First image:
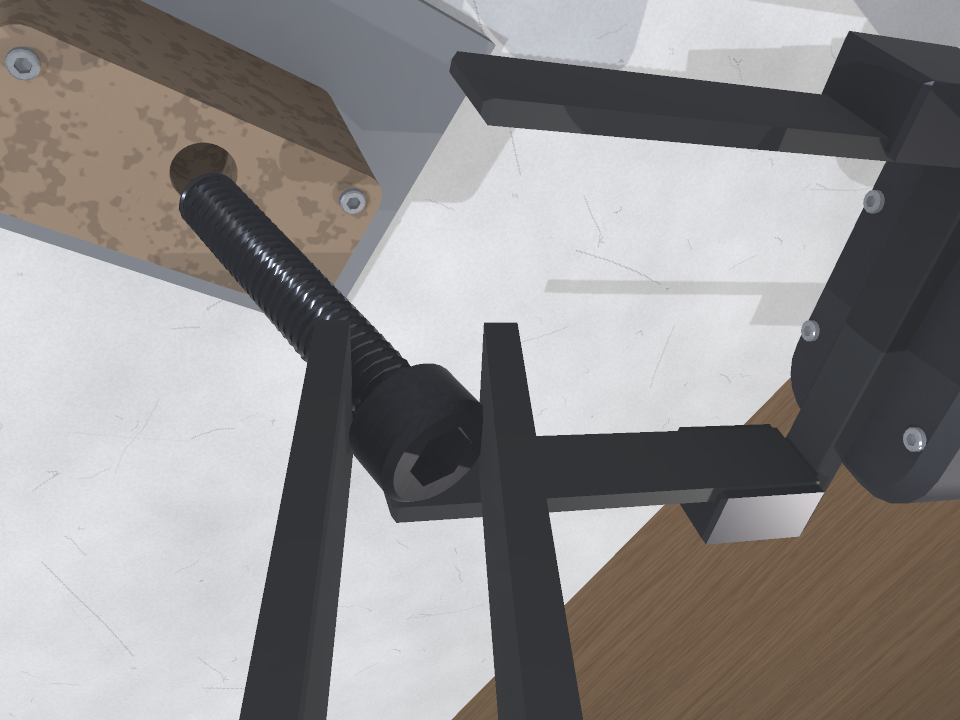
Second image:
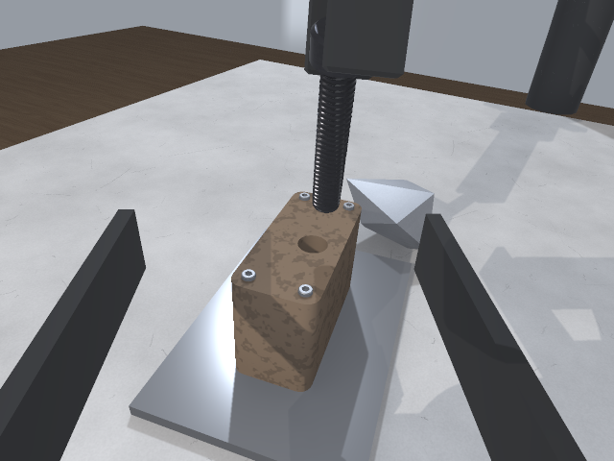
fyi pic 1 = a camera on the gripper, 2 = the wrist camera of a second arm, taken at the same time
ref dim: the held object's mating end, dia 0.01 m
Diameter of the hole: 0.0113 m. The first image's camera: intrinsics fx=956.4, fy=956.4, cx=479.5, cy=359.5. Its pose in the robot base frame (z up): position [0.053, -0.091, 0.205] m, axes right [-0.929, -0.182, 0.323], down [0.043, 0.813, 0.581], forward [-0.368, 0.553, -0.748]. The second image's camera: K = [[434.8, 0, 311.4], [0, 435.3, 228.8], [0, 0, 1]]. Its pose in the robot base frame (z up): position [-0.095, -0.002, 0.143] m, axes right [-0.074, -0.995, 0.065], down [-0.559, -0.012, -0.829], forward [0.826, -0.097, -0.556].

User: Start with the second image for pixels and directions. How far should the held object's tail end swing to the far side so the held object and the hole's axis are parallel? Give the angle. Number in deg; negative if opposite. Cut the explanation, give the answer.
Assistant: 19

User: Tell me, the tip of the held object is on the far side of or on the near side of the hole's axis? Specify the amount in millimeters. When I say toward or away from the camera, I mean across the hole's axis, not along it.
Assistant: 2 mm to the far side

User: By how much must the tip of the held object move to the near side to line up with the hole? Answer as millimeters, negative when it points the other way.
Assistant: 2

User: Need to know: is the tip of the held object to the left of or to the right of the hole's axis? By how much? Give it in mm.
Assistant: 3 mm right

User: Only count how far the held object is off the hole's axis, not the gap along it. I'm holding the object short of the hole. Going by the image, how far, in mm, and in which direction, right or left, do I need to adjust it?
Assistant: 3 mm, left
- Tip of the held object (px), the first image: [208, 199]
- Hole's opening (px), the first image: [203, 173]
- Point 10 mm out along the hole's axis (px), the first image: [210, 200]
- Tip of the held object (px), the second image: [325, 203]
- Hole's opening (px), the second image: [312, 244]
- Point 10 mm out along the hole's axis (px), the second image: [314, 221]
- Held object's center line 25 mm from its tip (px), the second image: [331, 150]
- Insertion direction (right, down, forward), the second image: [-0.06, 0.83, 0.56]
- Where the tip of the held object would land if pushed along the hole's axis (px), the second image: [322, 242]
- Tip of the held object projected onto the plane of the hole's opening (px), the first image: [196, 153]
